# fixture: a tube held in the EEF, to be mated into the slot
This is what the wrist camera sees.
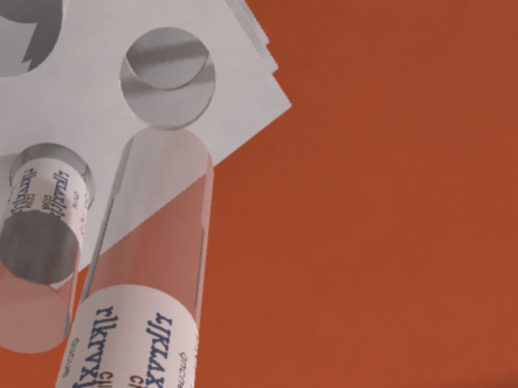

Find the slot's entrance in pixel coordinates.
(167, 82)

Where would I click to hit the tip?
(166, 169)

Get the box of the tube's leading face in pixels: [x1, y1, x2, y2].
[124, 127, 209, 208]

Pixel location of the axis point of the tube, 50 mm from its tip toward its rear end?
(140, 308)

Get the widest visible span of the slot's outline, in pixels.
104 px

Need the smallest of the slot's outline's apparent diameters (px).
96 px

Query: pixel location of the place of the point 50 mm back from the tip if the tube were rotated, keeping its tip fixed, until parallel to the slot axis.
(169, 300)

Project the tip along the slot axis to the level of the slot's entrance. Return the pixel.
(165, 106)

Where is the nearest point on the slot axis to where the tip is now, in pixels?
(169, 143)

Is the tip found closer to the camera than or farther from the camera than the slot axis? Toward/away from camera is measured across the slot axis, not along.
farther

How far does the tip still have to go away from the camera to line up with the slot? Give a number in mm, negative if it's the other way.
-6

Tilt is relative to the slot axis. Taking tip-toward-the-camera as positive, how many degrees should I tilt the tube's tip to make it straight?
-2 degrees

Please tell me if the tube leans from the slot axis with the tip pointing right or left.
right

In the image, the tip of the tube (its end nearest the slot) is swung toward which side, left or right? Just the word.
right
